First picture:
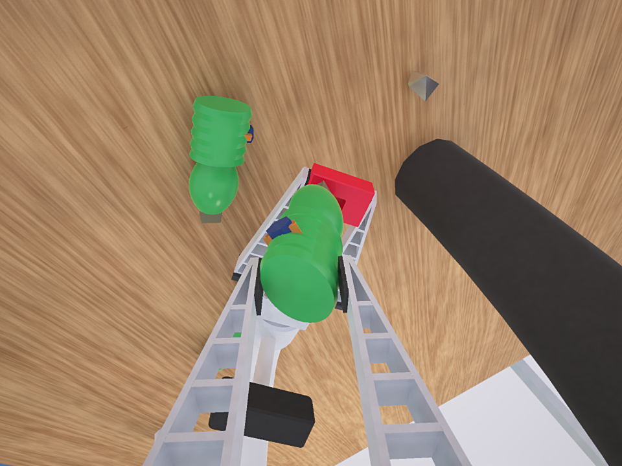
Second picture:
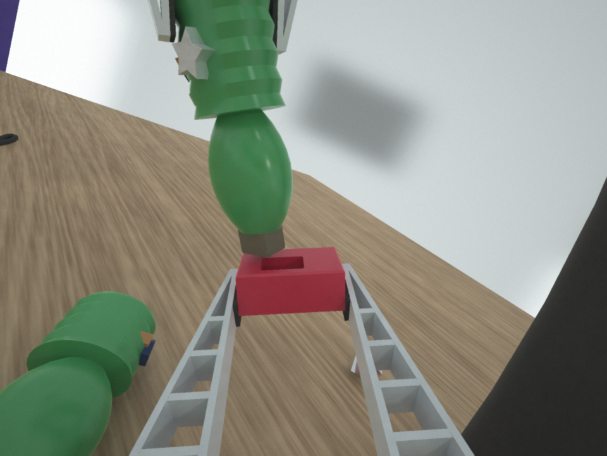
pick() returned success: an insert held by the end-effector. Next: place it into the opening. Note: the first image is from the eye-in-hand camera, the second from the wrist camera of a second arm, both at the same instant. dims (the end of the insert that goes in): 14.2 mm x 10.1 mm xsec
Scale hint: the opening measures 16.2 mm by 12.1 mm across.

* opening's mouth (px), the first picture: (330, 204)
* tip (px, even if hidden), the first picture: (322, 194)
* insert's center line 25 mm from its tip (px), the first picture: (317, 213)
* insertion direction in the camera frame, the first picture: [0.04, -0.54, 0.84]
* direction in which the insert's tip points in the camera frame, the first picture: [0.13, -0.50, 0.86]
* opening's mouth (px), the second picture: (282, 263)
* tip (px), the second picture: (263, 250)
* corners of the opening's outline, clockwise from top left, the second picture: (262, 257), (302, 256), (304, 268), (259, 270)
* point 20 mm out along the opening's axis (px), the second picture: (279, 211)
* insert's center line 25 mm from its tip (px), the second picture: (252, 188)
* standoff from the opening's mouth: 2.9 mm
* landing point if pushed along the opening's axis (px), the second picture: (264, 257)
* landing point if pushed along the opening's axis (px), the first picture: (322, 192)

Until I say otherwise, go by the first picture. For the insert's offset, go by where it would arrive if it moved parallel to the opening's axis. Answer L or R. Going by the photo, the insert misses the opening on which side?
L

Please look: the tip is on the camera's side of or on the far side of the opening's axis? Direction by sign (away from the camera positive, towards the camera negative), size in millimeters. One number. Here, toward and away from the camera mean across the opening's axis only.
-8.4

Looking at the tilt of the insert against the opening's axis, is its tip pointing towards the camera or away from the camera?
away

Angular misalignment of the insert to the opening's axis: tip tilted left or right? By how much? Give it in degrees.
6° right

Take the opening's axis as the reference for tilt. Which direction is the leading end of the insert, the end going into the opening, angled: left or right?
right

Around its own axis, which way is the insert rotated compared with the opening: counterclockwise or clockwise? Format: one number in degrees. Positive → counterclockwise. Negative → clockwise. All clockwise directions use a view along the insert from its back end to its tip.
-39

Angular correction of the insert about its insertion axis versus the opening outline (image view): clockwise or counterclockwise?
counterclockwise

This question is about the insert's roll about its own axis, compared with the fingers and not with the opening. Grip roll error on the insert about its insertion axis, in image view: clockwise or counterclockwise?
counterclockwise

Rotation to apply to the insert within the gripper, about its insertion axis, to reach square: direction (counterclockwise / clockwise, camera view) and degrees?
clockwise, 31°

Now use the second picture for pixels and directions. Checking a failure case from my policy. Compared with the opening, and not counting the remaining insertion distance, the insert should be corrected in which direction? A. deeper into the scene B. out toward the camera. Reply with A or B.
B

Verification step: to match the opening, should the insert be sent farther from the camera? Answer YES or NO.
NO
